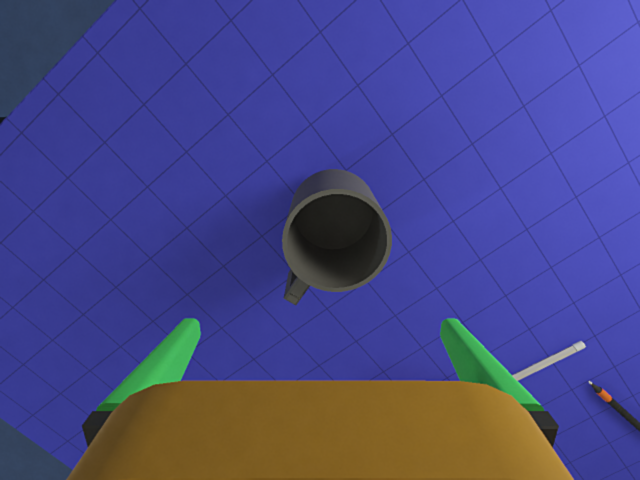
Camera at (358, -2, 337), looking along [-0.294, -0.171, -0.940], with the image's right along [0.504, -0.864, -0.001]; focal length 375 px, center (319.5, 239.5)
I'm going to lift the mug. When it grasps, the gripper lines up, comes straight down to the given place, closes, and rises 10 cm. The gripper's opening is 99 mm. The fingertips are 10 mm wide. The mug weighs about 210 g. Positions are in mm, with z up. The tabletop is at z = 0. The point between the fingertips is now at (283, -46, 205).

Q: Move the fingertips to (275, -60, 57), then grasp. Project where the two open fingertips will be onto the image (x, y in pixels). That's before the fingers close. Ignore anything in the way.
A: (268, 239) and (393, 239)

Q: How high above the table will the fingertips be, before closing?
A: 57 mm

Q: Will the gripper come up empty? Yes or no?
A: No
